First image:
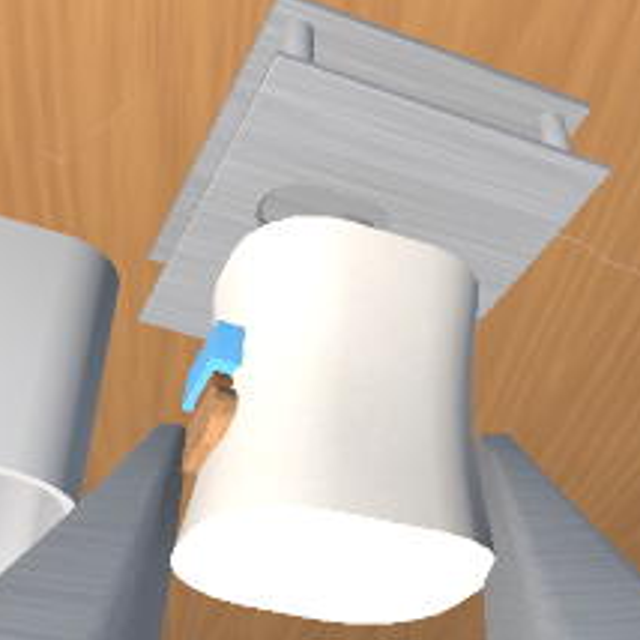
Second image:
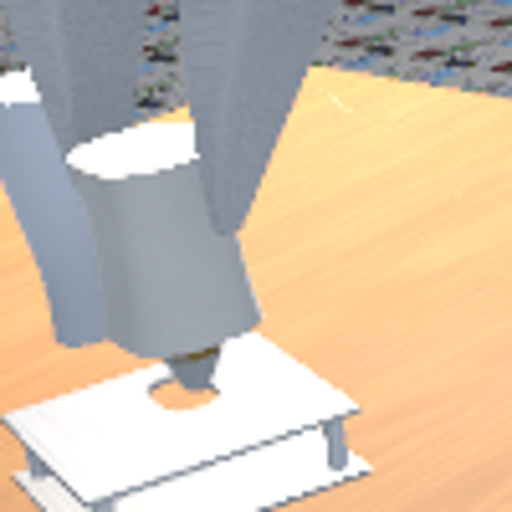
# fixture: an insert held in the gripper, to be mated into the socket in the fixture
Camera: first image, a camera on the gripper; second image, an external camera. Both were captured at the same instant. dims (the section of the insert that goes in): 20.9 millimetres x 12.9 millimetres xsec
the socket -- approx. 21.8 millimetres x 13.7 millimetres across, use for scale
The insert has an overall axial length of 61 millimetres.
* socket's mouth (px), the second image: [182, 391]

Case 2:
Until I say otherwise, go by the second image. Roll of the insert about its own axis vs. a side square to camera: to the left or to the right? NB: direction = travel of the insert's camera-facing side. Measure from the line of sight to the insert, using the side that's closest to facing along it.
right
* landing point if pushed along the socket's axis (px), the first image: [348, 219]
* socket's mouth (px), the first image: [324, 223]
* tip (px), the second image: [196, 386]

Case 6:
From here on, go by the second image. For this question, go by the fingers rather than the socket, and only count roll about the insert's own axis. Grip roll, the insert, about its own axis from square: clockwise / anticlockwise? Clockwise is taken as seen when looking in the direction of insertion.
clockwise

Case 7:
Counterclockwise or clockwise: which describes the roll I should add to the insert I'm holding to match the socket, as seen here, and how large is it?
Clockwise, 3°.
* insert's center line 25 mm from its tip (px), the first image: [343, 350]

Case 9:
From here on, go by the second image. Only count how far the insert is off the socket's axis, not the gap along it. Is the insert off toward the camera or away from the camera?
toward the camera

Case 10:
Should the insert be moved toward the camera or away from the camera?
away from the camera
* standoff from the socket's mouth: 2 mm

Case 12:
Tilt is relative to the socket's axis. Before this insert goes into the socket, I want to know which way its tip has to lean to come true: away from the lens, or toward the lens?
Away from the lens
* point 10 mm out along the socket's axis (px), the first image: [324, 269]
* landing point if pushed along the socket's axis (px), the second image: [197, 392]
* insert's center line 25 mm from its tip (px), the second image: [176, 289]
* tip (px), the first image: [348, 227]
